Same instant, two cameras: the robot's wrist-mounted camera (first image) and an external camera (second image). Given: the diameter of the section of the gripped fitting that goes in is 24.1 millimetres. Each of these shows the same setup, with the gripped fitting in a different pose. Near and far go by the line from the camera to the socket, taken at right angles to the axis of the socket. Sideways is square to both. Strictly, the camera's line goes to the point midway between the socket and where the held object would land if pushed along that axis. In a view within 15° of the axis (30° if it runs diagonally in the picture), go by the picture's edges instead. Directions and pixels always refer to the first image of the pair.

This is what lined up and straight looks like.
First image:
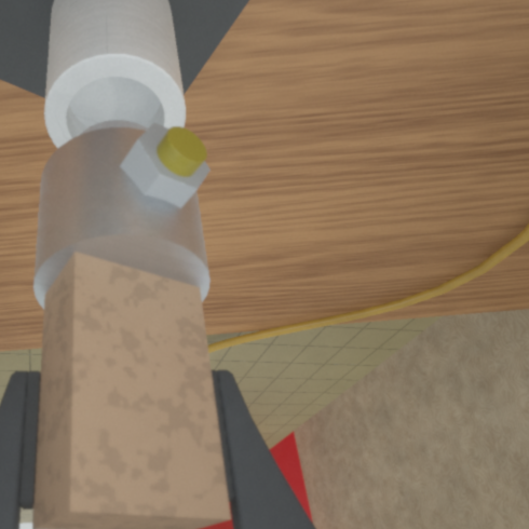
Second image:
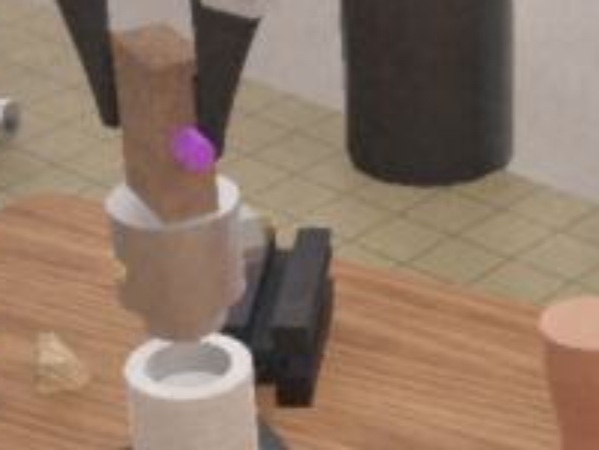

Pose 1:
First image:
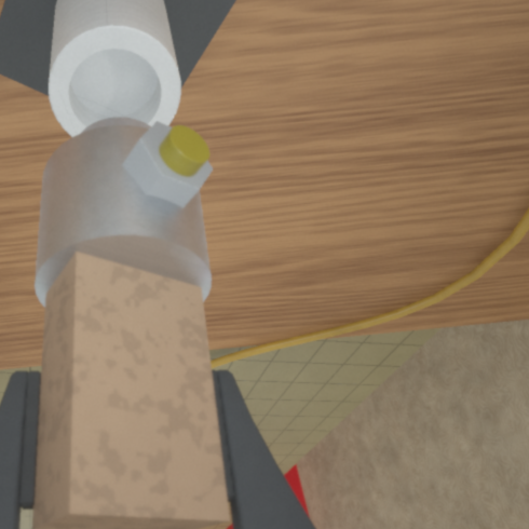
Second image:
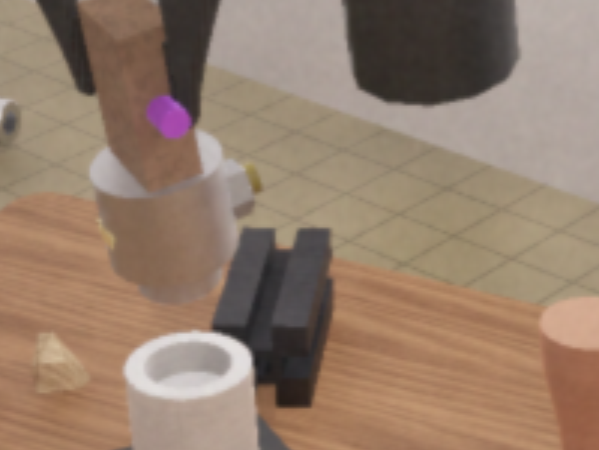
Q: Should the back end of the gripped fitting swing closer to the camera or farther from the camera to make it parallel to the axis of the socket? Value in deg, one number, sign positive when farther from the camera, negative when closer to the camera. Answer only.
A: -7

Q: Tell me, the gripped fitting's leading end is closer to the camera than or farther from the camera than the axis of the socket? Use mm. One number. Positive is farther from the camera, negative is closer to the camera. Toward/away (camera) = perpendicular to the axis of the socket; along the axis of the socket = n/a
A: 0.0
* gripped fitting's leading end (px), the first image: (119, 156)

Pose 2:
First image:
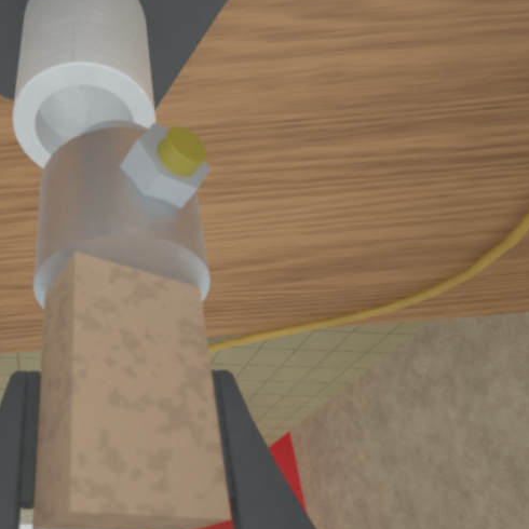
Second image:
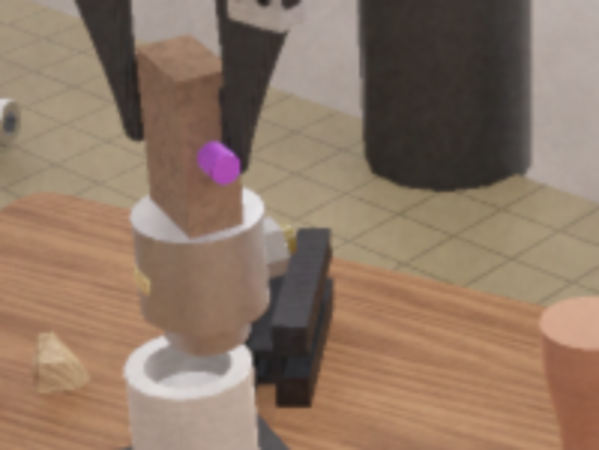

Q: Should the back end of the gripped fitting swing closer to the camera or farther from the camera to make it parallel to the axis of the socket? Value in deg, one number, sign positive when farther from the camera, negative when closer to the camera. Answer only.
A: 0

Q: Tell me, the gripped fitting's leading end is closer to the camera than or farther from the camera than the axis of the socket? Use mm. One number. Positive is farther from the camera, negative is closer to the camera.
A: -0.8
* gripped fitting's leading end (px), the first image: (117, 159)

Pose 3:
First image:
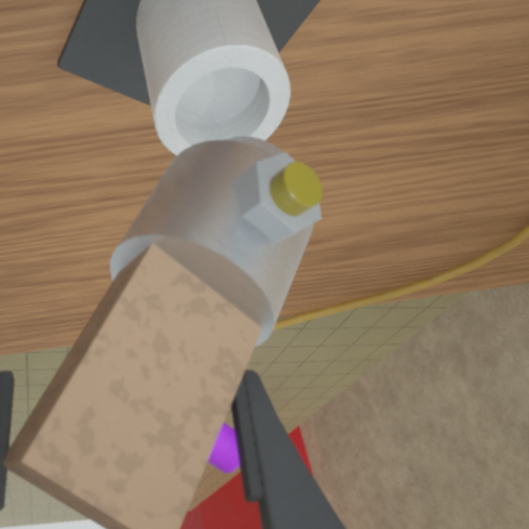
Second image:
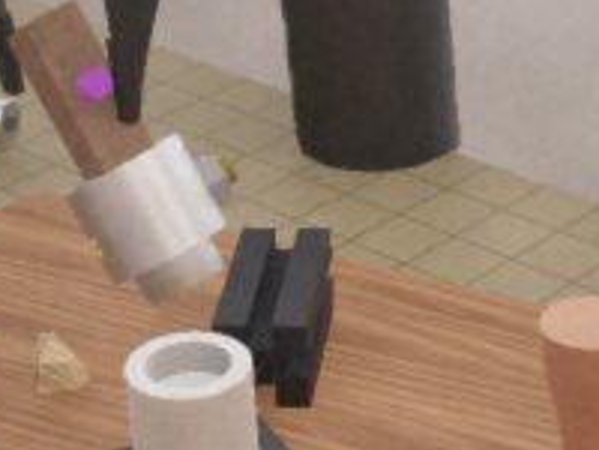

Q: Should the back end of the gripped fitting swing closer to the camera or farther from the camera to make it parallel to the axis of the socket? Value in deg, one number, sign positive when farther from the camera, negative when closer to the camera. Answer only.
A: +14
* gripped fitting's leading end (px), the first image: (250, 177)

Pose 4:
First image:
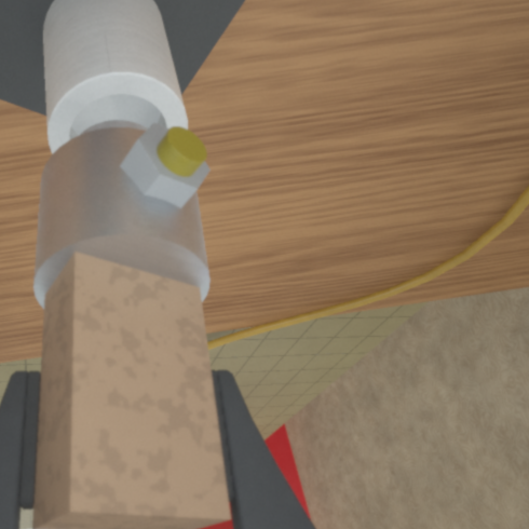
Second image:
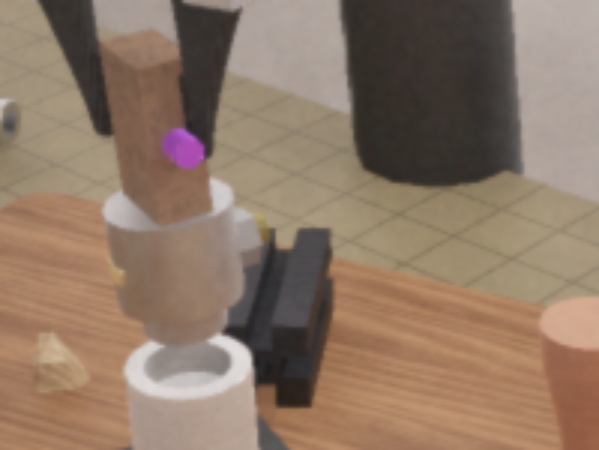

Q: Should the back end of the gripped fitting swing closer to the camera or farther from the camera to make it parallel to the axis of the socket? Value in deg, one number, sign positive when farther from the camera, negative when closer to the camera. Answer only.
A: +1

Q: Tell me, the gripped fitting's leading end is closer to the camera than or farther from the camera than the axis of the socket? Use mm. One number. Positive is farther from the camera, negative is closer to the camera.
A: -2.5
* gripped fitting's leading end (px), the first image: (117, 159)
